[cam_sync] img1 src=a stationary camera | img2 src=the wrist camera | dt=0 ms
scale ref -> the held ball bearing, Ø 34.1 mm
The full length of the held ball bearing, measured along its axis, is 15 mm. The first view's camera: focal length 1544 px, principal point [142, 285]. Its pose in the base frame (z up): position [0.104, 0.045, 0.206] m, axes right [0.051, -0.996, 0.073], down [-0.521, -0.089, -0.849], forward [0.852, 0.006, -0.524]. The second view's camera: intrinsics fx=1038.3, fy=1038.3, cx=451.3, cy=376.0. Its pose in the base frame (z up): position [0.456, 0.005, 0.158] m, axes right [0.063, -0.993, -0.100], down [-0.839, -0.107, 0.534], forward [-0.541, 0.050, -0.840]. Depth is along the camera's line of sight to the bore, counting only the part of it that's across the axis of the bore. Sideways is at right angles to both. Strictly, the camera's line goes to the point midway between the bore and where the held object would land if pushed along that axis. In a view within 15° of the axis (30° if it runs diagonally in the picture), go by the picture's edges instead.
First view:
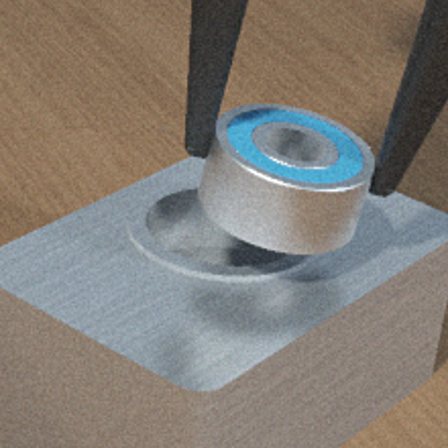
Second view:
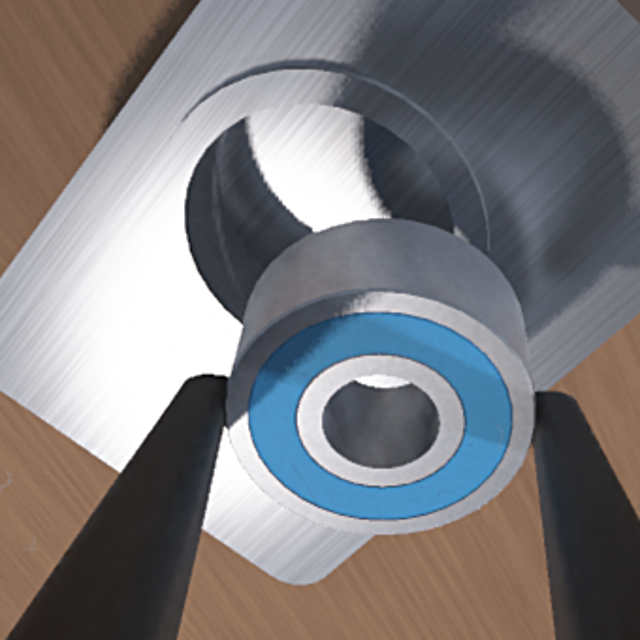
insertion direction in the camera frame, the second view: [0.10, -0.53, 0.84]
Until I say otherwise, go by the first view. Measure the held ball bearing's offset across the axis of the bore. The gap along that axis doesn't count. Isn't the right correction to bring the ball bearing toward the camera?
No
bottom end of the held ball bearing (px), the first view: [277, 207]
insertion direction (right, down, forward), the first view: [-0.07, 0.85, 0.52]
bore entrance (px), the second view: [318, 239]
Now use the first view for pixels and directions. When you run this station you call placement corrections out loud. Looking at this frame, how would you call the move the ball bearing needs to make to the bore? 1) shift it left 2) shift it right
1
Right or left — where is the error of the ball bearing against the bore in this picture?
Right
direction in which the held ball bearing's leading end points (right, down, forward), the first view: [-0.20, 0.80, 0.56]
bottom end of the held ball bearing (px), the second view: [385, 344]
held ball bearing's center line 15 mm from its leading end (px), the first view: [294, 146]
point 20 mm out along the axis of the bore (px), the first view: [233, 143]
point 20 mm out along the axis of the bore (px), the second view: [280, 316]
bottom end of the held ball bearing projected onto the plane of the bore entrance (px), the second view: [397, 305]
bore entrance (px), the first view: [224, 225]
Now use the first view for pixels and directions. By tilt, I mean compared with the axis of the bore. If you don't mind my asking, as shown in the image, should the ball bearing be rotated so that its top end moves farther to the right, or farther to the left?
Its top end should move 7° farther to the left.
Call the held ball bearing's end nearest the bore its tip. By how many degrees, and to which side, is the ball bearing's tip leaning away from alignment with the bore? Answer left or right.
7 degrees, left
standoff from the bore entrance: 10 mm
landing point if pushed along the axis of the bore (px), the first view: [271, 248]
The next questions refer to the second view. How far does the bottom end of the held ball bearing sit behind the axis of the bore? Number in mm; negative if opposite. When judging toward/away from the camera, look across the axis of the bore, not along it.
5
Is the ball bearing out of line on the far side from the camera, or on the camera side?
On the far side from the camera, 5 mm.
